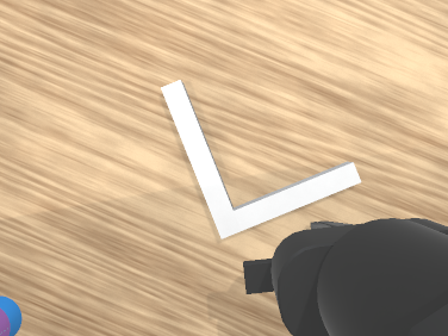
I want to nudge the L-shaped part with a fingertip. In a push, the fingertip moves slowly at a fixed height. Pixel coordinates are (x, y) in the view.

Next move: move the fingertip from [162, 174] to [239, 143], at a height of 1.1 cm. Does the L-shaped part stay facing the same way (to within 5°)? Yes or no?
No
